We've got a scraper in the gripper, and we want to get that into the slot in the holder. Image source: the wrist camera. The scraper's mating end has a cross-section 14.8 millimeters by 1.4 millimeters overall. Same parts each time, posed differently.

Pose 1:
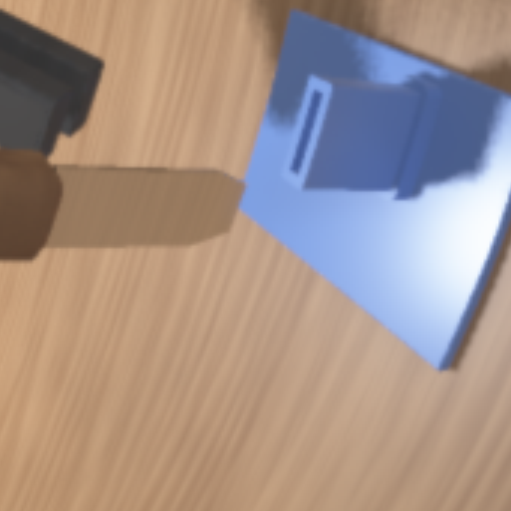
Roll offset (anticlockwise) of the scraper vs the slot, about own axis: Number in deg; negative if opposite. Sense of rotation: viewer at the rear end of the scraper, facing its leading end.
-4

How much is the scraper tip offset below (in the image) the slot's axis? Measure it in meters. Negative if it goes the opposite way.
0.0144

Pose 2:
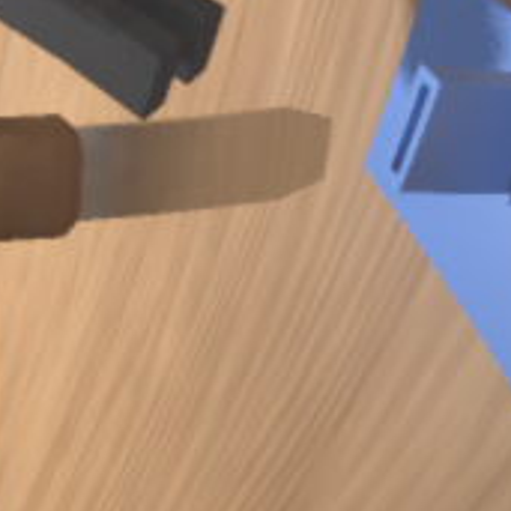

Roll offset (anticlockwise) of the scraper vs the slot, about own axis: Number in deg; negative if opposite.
9

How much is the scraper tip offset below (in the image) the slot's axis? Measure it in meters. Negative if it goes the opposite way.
0.0037

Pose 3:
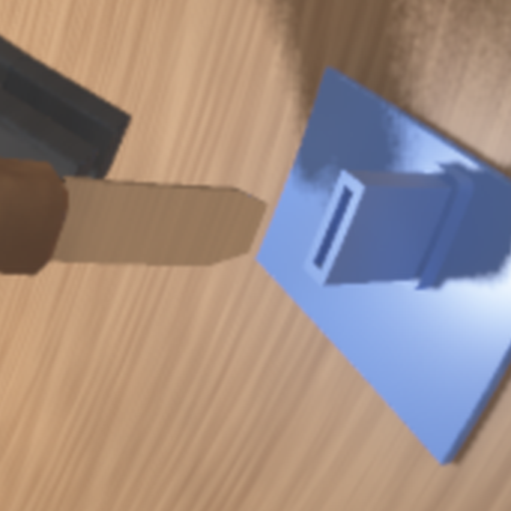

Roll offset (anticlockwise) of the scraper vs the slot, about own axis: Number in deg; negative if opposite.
0

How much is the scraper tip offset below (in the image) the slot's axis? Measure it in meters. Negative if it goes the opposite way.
0.0000
